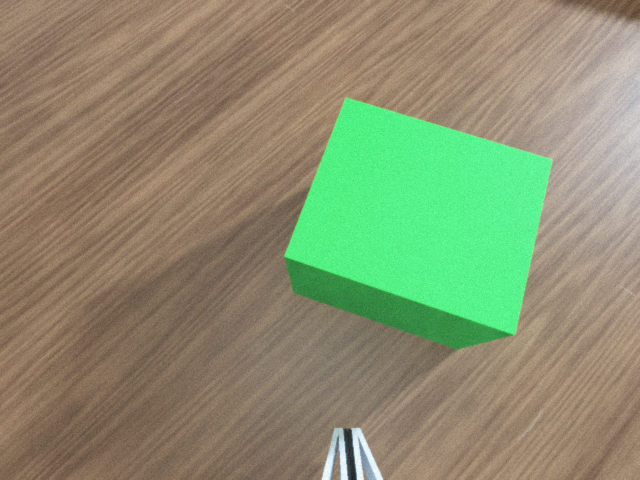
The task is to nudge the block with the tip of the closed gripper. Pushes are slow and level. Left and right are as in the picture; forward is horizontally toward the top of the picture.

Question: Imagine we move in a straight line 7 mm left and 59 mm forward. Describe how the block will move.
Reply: It slides, and turns clockwise by about 20° (seen from above).
